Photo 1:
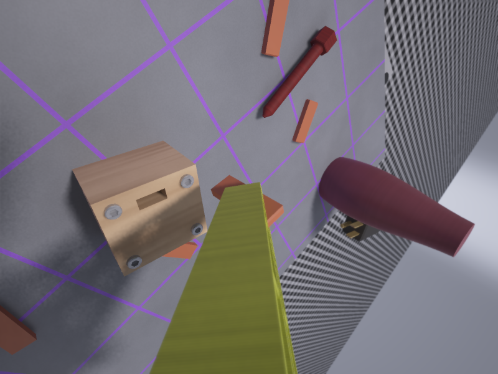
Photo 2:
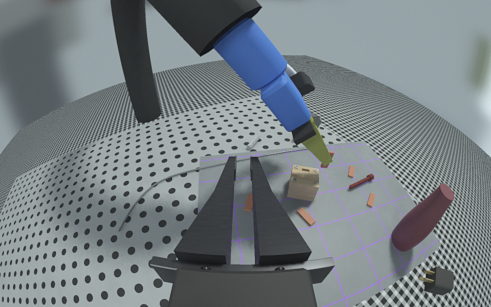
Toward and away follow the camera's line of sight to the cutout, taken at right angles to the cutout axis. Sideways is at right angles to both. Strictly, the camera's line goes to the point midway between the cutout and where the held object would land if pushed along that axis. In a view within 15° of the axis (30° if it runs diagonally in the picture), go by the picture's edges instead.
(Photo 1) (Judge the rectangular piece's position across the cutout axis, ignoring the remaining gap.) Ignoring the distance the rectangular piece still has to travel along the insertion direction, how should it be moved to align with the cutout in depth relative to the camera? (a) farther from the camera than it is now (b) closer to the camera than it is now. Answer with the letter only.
b
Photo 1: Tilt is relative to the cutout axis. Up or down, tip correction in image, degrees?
Up 4°
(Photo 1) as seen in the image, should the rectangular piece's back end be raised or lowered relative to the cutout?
it should be lowered.
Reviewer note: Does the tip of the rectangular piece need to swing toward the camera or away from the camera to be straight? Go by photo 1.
The tip needs to swing 4° away from the camera.
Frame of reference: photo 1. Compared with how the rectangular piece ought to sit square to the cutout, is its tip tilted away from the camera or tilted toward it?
Toward it
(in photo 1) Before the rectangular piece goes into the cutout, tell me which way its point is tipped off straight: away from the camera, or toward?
Toward
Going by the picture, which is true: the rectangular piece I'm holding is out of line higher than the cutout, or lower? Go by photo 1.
higher
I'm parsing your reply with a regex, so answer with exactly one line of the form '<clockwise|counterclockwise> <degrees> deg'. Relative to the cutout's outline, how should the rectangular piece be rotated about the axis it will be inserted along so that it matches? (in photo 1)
clockwise 12 deg
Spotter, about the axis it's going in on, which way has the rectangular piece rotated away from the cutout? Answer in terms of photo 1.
Counterclockwise
